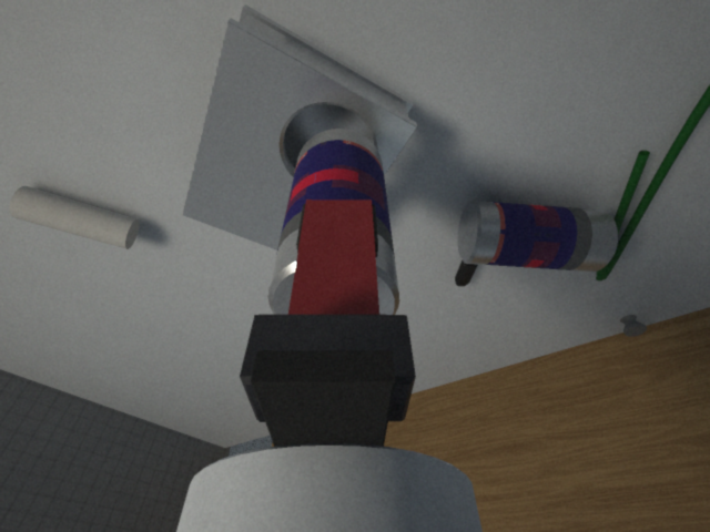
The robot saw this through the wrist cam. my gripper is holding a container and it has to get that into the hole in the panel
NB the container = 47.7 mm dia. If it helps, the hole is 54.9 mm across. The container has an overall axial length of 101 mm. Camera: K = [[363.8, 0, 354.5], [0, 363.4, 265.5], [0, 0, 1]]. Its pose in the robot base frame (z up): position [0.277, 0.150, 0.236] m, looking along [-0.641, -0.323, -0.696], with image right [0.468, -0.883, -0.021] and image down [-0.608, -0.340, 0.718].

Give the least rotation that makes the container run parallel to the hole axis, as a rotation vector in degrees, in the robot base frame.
[0, -3, 0]
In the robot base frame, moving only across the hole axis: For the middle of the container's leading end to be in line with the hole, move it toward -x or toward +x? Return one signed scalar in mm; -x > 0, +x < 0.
4
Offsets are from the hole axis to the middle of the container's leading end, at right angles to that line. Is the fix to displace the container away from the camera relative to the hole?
Yes
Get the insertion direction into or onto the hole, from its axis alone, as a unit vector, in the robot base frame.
[0.00, 0.00, -1.00]
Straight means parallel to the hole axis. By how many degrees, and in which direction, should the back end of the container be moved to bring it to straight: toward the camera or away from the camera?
3°, away from the camera
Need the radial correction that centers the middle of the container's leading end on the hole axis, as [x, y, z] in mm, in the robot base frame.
[-3.7, 6.9, 0.0]
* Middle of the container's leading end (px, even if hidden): (340, 168)
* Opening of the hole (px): (328, 152)
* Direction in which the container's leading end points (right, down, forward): [-0.01, -0.69, 0.72]
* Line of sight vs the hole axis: 29 deg
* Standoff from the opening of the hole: 19 mm
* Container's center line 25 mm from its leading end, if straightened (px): (337, 194)
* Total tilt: 3 deg
